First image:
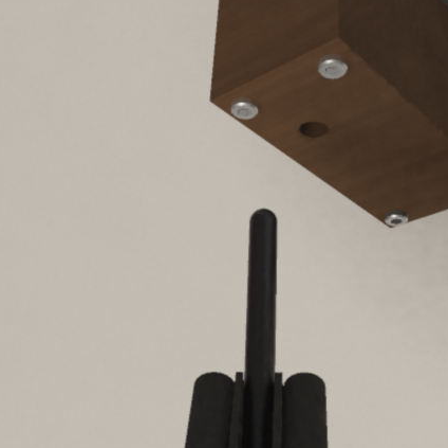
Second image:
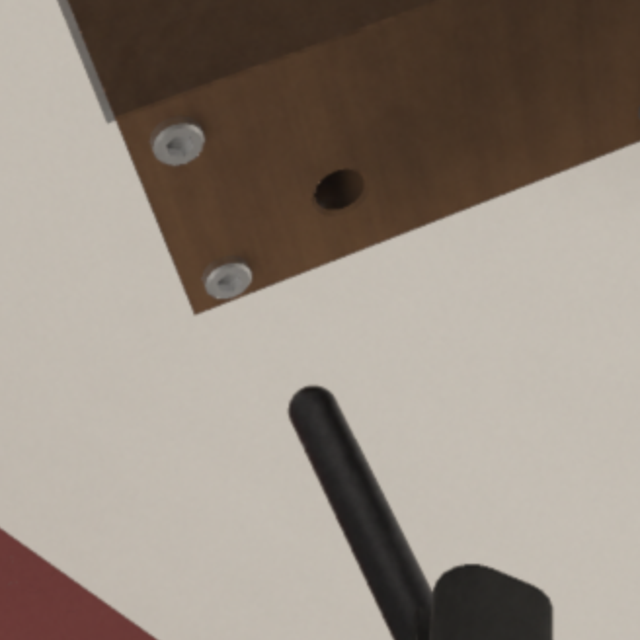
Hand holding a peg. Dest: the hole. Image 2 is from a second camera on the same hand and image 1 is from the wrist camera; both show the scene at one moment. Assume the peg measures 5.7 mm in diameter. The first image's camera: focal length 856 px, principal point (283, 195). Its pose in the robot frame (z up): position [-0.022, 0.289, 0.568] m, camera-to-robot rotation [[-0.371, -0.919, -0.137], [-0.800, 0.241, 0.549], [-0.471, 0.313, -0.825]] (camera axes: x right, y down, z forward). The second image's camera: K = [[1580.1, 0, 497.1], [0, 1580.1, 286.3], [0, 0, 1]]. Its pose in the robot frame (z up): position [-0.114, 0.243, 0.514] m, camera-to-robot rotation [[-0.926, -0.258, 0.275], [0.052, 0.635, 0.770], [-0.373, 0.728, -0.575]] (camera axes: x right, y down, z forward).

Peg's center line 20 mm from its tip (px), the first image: (261, 302)
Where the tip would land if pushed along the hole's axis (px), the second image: (236, 241)
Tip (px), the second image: (305, 393)
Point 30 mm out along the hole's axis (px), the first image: (311, 249)
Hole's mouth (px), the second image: (341, 192)
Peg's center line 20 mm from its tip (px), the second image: (369, 524)
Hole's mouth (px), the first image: (313, 131)
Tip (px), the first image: (263, 210)
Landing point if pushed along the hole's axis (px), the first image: (268, 103)
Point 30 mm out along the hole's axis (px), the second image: (429, 359)
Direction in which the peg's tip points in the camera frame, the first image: [0.01, -0.87, 0.49]
